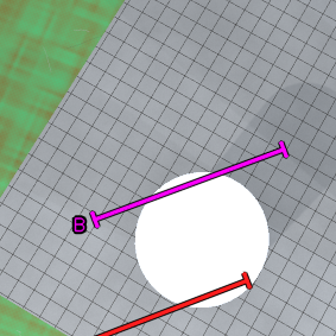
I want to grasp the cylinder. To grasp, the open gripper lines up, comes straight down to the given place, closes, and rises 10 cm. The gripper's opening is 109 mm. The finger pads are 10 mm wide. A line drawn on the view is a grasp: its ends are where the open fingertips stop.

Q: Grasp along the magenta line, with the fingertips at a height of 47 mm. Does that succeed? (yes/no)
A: no
